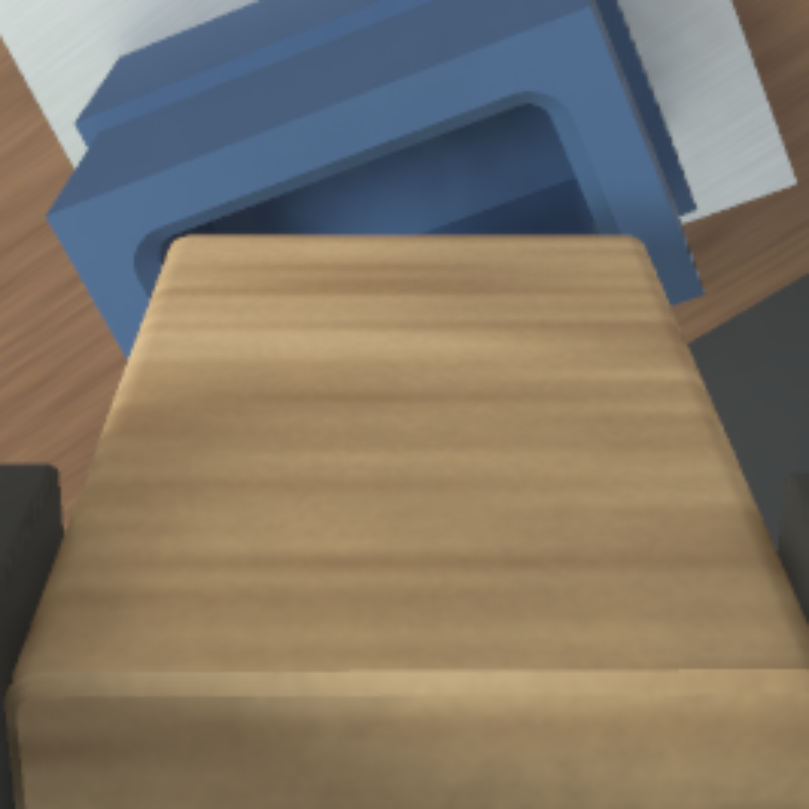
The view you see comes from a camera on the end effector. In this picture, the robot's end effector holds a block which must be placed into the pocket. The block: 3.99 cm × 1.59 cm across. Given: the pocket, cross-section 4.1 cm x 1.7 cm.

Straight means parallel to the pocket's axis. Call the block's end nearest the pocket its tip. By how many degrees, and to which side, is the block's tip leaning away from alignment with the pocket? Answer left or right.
3 degrees, left

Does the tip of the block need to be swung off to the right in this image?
Yes.

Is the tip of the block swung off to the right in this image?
No.

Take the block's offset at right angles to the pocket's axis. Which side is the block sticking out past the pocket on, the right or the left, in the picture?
right

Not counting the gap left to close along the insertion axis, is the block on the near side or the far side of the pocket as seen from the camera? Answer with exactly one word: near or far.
near

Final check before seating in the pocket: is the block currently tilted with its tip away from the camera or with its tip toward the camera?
It is tilted with its tip 4° away from the camera.

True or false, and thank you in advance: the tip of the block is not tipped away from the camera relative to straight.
False

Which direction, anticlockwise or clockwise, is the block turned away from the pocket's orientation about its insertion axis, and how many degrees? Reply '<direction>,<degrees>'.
clockwise,23

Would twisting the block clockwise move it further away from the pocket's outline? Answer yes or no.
Yes

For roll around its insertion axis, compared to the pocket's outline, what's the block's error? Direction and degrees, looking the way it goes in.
Clockwise 23°
